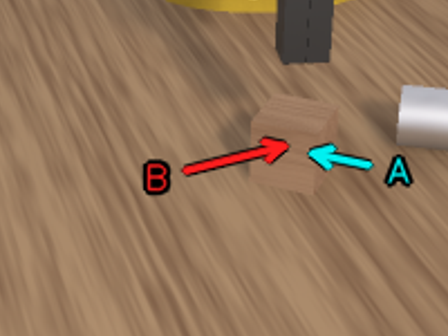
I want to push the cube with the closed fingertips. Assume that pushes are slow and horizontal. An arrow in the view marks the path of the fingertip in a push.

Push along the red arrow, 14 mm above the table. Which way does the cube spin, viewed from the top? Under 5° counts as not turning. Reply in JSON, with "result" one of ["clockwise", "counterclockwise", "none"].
{"result": "clockwise"}
